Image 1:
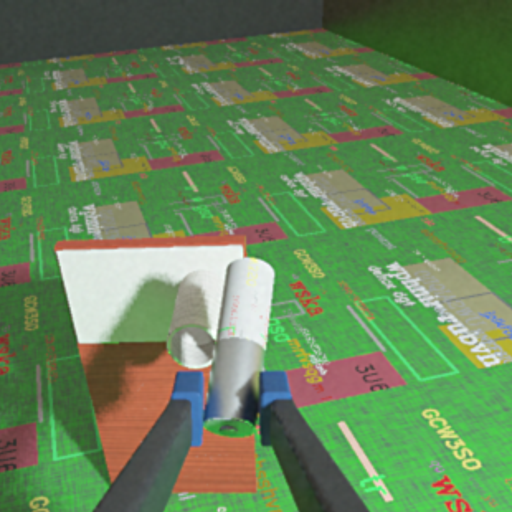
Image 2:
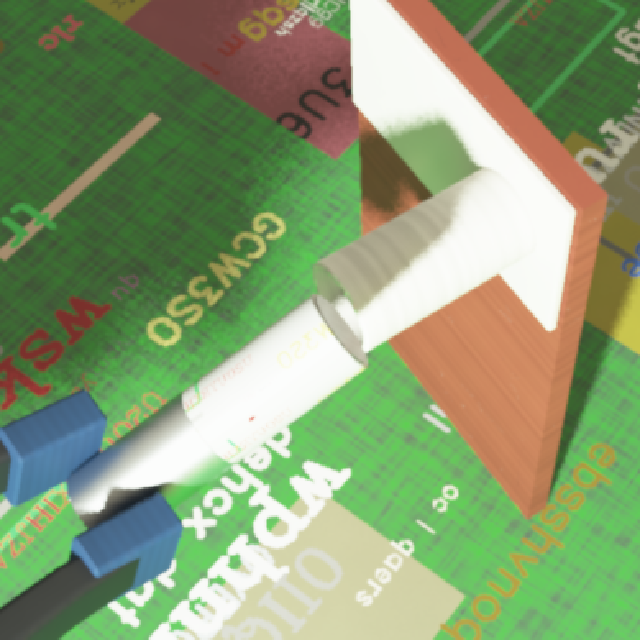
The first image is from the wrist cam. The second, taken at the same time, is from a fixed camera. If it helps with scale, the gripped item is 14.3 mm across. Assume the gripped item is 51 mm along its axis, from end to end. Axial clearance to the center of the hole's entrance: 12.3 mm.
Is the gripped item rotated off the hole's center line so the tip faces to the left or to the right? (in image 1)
Right
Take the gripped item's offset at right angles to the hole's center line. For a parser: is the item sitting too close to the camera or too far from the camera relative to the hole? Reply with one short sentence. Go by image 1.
It is too close to the camera.
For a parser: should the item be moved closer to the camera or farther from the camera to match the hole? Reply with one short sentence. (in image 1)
It should be moved farther from the camera.
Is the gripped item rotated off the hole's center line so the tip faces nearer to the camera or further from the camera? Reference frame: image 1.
Nearer
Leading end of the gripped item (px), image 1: [249, 271]
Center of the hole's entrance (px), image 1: [193, 346]
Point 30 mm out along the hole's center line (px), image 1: [184, 401]
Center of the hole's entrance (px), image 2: [339, 308]
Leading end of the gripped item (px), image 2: [341, 328]
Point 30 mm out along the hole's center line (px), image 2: [196, 390]
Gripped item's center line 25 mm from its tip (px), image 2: [217, 421]
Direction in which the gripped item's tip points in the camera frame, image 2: [0.80, -0.59, -0.10]
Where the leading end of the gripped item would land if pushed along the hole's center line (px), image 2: [406, 291]
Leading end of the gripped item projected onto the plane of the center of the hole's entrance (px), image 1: [251, 253]
